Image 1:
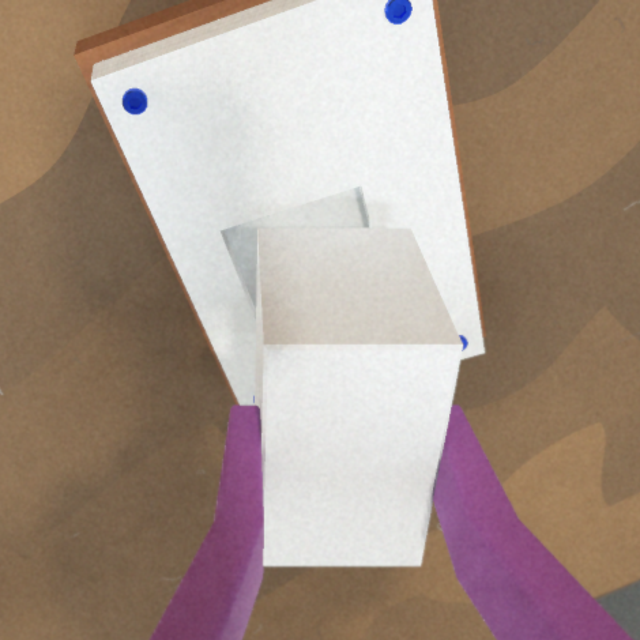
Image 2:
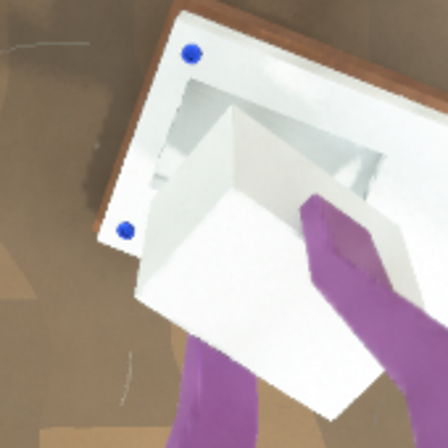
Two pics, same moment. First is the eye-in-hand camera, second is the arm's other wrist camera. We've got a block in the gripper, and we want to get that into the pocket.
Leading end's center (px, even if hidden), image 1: (326, 331)
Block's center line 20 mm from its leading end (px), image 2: (281, 264)
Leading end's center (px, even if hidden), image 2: (276, 213)
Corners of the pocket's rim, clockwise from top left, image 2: (188, 76), (387, 155), (336, 261), (147, 187)
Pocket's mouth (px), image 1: (318, 297)
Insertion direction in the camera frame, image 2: [0.12, -0.30, 0.95]
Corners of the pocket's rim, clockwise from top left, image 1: (219, 230), (361, 185), (402, 354), (282, 388)
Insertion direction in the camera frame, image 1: [-0.08, -0.63, 0.77]
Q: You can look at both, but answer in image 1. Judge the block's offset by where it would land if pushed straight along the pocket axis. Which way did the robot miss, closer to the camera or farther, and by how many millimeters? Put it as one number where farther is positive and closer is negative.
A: -4.3 mm
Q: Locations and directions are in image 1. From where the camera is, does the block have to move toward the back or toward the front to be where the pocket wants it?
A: back
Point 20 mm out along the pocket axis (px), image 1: (335, 361)
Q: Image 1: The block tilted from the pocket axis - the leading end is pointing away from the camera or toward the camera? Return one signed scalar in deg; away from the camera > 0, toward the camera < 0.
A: 8
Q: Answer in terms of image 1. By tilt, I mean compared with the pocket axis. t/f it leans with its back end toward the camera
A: true
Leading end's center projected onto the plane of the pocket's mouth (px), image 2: (284, 179)
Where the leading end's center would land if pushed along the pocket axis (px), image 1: (312, 281)
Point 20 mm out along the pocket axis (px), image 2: (253, 214)
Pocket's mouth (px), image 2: (265, 172)
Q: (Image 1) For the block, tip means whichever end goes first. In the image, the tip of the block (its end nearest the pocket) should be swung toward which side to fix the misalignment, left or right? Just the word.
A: left
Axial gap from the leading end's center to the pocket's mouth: 16.1 mm
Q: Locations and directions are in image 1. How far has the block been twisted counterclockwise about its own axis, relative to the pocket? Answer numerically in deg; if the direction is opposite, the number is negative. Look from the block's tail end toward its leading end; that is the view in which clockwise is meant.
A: -18
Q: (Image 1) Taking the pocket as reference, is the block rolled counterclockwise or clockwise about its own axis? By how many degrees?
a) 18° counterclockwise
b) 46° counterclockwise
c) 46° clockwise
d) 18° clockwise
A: d
